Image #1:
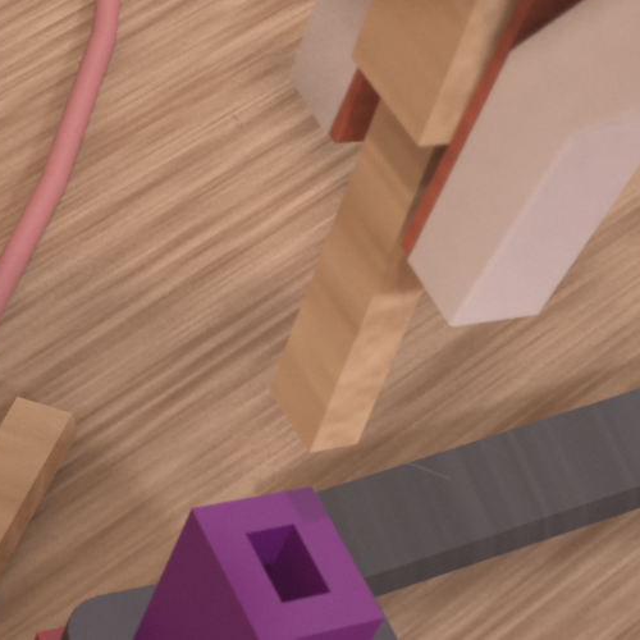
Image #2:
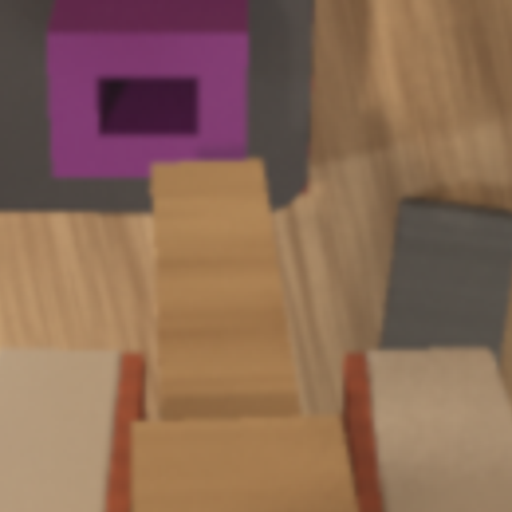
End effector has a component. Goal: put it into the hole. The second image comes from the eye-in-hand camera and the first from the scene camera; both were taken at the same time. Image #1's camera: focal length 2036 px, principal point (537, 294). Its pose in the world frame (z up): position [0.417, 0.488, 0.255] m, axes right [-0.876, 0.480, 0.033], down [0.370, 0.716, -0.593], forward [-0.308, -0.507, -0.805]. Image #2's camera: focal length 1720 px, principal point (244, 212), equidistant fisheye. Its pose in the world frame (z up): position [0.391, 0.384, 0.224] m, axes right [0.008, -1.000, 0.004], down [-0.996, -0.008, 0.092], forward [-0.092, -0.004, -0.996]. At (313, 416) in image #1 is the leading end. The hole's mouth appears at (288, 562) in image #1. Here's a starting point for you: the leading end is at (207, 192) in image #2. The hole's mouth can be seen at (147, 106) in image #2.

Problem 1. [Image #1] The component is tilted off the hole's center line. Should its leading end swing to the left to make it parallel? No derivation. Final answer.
yes
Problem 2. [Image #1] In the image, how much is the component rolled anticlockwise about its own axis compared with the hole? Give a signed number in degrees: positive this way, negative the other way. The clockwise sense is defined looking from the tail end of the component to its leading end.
0.5
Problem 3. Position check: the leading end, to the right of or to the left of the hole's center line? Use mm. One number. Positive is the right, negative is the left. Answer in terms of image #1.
-4.2
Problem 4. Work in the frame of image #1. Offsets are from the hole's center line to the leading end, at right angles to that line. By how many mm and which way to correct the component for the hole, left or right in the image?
4.2 mm right
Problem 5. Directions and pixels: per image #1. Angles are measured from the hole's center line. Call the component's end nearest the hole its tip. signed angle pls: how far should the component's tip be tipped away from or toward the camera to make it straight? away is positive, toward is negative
+2.1°
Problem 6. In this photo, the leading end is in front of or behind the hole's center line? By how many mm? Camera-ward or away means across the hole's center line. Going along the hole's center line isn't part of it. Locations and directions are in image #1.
3.6 mm behind
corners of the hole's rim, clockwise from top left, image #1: (245, 533), (293, 523), (331, 592), (281, 603)
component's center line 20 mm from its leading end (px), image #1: (375, 263)
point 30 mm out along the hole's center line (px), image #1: (389, 362)
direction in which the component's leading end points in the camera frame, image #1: [-0.35, 0.73, 0.58]
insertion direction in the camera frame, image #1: [-0.39, 0.69, 0.61]
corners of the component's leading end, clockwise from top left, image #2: (151, 163), (261, 160), (261, 220), (153, 223)
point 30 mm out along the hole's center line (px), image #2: (127, 287)
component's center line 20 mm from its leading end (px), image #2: (219, 328)
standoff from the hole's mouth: 16.2 mm
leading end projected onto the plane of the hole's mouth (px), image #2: (210, 103)
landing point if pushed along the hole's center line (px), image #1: (262, 521)
